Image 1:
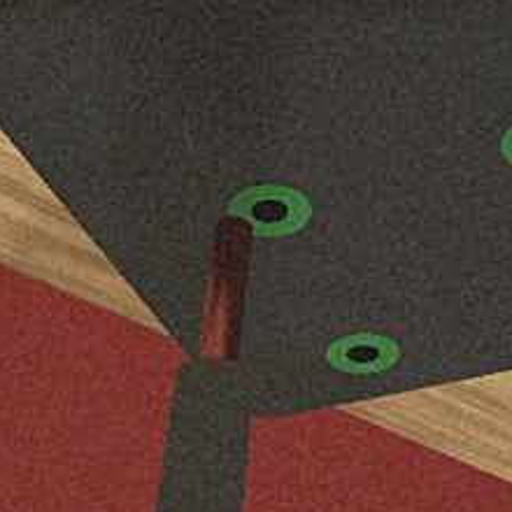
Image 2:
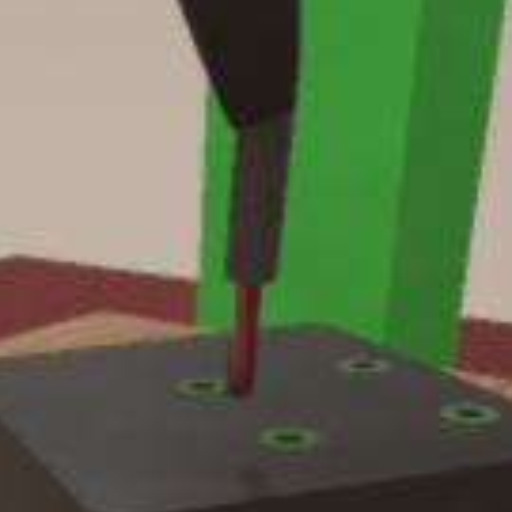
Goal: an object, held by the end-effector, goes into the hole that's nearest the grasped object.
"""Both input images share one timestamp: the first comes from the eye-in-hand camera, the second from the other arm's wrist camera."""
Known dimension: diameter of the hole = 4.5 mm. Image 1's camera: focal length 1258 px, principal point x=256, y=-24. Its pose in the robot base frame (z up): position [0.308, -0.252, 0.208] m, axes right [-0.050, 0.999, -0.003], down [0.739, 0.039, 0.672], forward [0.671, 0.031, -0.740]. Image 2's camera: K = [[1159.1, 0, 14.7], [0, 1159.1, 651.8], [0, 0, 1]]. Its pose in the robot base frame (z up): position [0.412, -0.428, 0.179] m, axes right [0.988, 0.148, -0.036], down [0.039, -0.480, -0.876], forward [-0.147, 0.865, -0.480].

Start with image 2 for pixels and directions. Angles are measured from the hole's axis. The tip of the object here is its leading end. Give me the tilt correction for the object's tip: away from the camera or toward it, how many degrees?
Toward the camera, 5.0°
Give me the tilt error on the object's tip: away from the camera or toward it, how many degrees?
Away from the camera, 5.0°
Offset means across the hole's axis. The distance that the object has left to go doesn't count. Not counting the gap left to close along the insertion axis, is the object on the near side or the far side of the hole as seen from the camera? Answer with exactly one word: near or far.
near
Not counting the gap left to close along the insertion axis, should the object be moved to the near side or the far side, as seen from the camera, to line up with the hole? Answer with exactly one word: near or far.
far
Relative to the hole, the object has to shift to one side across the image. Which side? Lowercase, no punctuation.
right
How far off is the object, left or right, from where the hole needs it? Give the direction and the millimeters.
8 mm left
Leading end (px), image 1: x=235, y=223
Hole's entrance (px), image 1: x=269, y=211
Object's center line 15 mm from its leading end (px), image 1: x=219, y=350
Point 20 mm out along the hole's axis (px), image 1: x=270, y=366
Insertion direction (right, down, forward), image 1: [0.00, -0.67, 0.74]
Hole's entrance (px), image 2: x=289, y=438
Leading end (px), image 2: x=238, y=395
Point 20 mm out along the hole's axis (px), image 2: x=299, y=310
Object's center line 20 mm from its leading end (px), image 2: x=251, y=263
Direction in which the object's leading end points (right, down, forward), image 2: [0.02, 0.83, 0.56]
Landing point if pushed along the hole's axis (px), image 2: x=235, y=446
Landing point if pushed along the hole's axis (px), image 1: x=236, y=163
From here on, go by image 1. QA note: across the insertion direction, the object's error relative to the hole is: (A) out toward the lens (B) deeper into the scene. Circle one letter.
A
